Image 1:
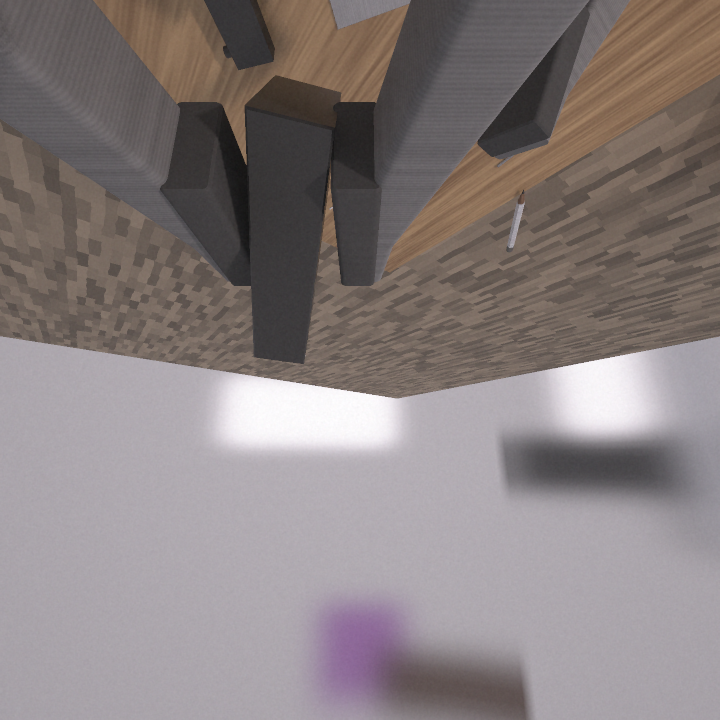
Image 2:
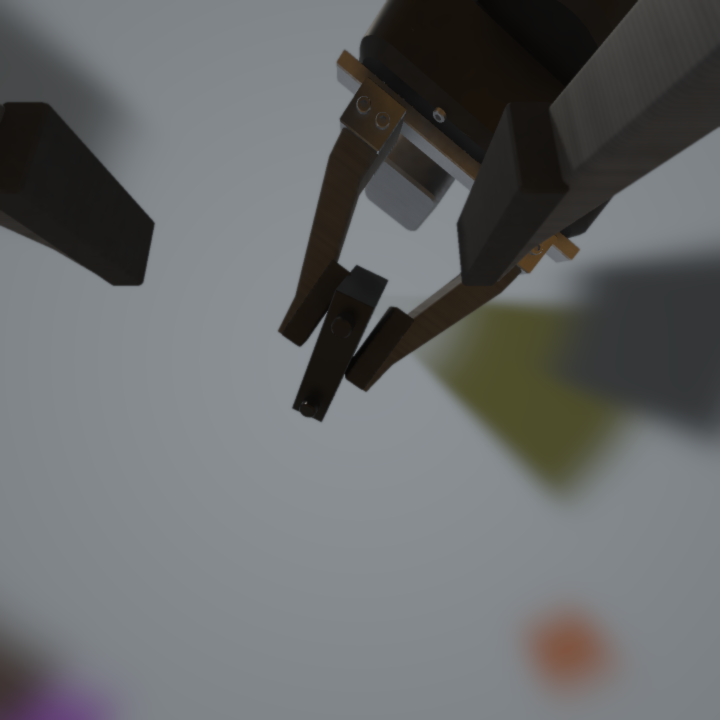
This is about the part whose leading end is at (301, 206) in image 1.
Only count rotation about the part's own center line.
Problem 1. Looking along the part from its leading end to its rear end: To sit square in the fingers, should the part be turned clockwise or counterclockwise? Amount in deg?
Clockwise, 12°

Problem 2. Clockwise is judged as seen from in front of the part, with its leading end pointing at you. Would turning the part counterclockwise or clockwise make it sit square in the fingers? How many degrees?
Clockwise, 12°

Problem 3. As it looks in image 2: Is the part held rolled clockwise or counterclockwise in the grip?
Counterclockwise

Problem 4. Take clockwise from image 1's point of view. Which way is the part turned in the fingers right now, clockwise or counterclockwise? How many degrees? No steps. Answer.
Clockwise, 12°
